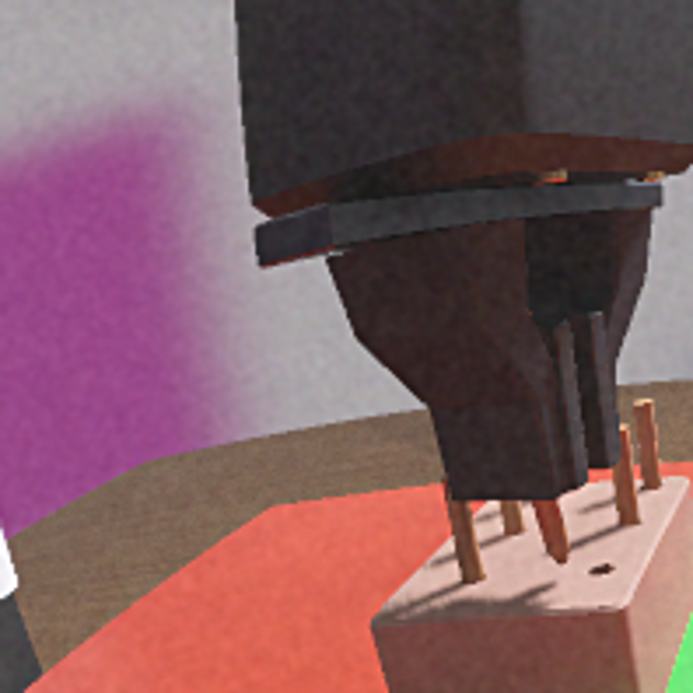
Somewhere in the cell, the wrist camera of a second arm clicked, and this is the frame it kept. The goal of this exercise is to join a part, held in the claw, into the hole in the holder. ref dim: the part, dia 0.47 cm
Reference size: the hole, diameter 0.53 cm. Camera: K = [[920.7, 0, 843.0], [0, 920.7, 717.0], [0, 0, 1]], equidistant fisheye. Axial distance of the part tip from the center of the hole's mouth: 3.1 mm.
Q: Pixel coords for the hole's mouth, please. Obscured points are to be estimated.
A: (600,569)
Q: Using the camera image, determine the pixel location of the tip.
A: (563,562)
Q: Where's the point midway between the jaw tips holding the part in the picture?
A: (539,477)
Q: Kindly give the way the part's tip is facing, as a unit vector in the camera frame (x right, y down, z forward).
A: [0.10, 0.74, 0.66]
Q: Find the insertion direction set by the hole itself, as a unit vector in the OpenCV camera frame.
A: [0.04, 0.85, 0.52]
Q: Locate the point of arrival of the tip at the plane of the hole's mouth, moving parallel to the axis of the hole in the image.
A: (565,577)
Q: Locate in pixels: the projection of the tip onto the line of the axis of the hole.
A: (598,554)
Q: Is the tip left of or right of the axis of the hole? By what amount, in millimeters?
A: Left, 6.9 mm
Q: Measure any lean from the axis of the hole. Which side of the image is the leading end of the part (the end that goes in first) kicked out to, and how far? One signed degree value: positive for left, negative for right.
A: -6°
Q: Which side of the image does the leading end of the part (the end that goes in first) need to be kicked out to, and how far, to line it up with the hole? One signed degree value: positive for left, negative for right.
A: 6°
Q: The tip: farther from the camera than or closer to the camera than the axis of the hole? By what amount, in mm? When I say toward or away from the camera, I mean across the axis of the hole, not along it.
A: Closer, 0.8 mm
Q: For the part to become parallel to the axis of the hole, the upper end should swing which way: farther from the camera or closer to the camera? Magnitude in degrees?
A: Can't tell exactly from this view: somewhere between 20° closer and 16° farther. I'd look again from closer, or from another side.
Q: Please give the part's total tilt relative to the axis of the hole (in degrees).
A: 11°
